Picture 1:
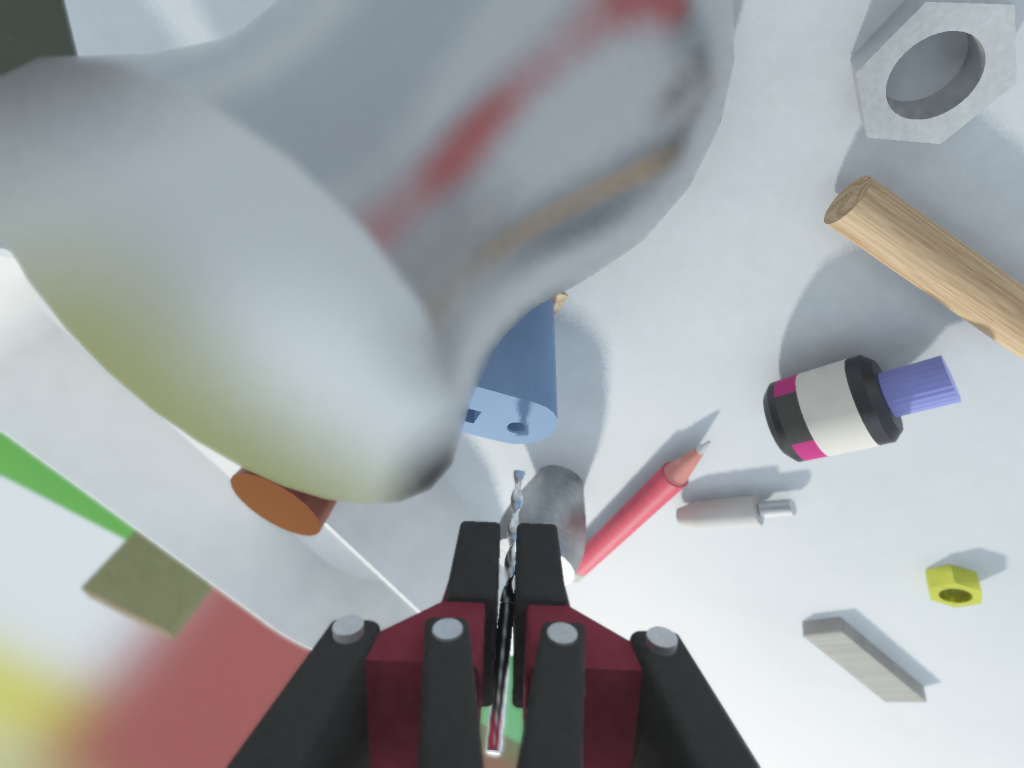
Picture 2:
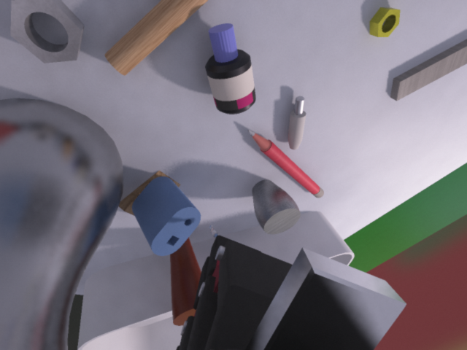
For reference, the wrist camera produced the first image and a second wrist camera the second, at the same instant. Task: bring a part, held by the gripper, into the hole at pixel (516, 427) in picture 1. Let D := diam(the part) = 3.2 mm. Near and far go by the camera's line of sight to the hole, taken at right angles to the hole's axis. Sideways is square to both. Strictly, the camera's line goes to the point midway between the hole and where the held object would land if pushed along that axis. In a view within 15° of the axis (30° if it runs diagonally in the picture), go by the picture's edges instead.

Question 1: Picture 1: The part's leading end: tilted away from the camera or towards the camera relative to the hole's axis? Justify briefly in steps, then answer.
Leading end at x=519, y=471
50 mm back along its center line: x=498, y=694
If it were straight, that would be at x=515, y=697
The difference has a component of 1.8 px towards the camera
At about 0.68 px/mm, that's 1.8 / 0.68 = 2.6 mm
Its tail end leans asin(2.6 / 50) = 3° that way, so its leading end points away from the camera
Final answer: Away

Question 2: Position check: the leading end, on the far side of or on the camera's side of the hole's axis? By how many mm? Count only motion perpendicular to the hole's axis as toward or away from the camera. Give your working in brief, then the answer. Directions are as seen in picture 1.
Picture 1: leading end at x=519, y=471, hole at x=516, y=427
Picture 2: leading end at x=210, y=226, hole at x=188, y=222
Let g be the gap along the axis, d the offset away from picture 1's camera, and s the offset to the right in picture 1
s ≈ 1.0 mm
In picture 1 it looks 11.2 mm out along the axis: 0.84 g + 0.54 d = 11.2
In picture 2 it looks 8.5 mm across the axis (right is positive): 0.66 d + 0.75 s = 8.5
Solving: g = 5.8 mm, d = 11.7 mm
Final answer: Far side, 11.7 mm

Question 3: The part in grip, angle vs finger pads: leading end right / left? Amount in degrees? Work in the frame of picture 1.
Right, 4°

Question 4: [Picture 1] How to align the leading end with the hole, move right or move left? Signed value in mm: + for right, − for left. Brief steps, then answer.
Leading end at x=519, y=471, hole at x=516, y=427
Gap along the axis ≈ 5.8 mm
Pushed straight in, it lands at x=520, y=451
Its miss has a component of 4.1 px right
Scale that way ≈ 3.93 px/mm
Offset = 4.1 / 3.93 = 1.0 mm
Final answer: -1.0

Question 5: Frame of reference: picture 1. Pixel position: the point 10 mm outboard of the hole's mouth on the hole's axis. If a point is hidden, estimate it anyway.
x=515, y=464

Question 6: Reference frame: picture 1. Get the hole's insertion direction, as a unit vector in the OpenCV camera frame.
[0.03, -0.80, 0.61]

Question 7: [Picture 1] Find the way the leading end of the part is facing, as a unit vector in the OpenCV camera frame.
[0.09, -0.76, 0.64]

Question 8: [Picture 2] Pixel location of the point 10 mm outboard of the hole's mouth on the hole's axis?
x=196, y=233

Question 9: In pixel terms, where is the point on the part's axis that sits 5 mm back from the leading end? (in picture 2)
x=214, y=232

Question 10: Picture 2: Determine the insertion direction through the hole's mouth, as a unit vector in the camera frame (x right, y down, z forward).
[-0.57, -0.43, 0.71]

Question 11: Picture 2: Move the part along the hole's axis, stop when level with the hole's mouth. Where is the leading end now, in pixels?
x=205, y=221

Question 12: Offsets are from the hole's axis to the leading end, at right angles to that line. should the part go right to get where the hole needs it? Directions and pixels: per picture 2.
no
